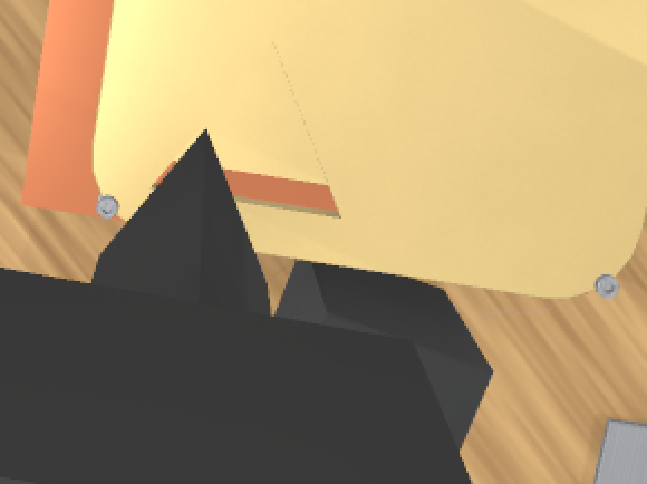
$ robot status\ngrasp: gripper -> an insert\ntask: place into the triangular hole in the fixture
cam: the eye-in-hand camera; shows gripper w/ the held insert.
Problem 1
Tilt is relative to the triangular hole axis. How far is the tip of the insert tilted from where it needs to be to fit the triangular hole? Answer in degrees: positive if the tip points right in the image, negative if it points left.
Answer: +1.9°
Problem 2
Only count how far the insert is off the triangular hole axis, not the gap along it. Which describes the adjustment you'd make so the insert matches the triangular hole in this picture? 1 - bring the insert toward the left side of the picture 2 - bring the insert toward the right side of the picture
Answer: 2
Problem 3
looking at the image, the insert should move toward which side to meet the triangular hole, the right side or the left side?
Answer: the right side
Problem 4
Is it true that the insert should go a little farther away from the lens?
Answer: No
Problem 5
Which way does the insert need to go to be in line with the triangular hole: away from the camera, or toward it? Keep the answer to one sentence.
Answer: It needs to go toward the camera.
